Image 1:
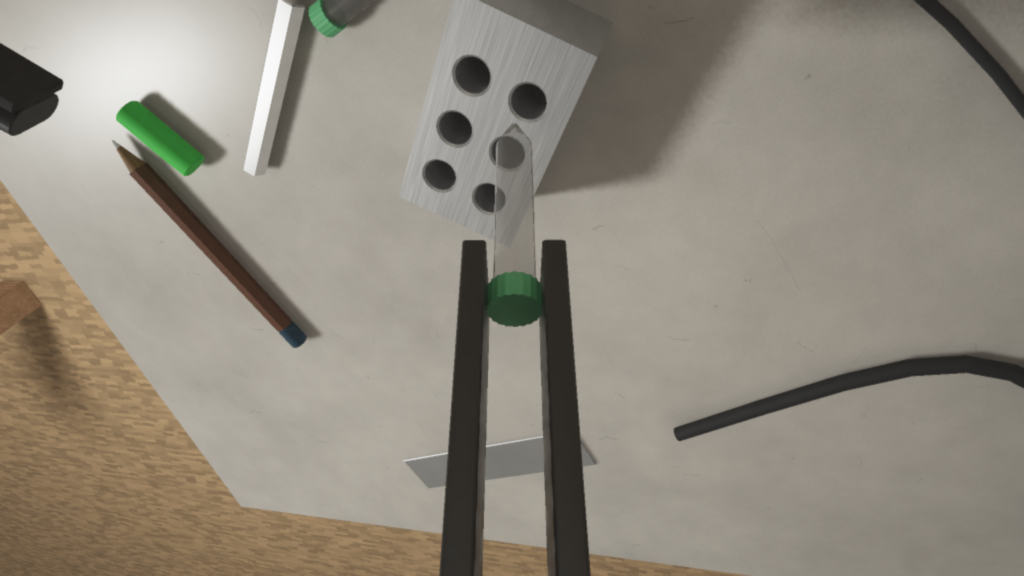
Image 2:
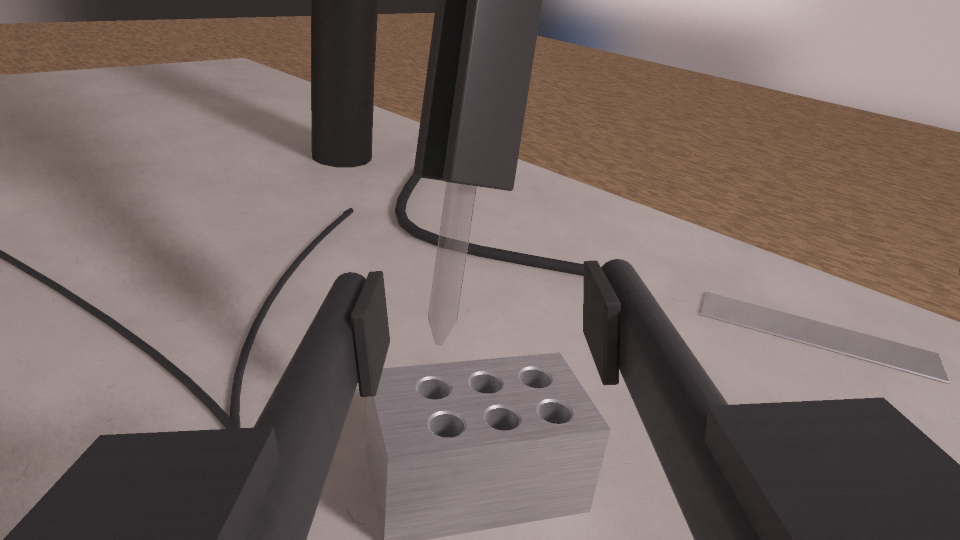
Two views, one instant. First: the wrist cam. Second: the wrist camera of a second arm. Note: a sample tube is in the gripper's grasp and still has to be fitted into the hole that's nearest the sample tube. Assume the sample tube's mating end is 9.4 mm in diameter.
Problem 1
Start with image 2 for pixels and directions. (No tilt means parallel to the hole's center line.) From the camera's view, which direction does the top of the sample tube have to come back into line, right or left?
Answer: Left
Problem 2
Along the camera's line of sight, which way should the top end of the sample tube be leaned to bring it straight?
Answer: Toward the camera
